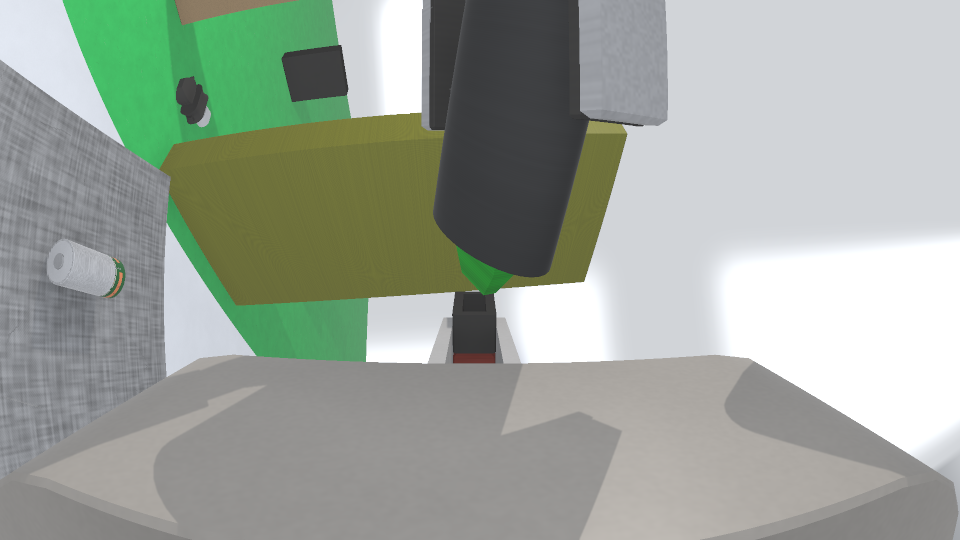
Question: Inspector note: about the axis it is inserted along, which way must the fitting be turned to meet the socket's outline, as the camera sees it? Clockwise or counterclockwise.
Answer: clockwise
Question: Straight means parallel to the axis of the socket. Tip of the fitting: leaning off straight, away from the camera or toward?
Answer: Away
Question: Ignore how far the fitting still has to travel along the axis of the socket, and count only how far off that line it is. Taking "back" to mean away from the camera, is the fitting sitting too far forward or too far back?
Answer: too far forward
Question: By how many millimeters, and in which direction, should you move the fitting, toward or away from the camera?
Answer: 45 mm away from the camera
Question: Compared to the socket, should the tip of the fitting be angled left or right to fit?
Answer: Right.
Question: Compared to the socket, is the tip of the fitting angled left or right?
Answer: Left.
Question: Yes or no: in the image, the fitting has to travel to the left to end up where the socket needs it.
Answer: Yes
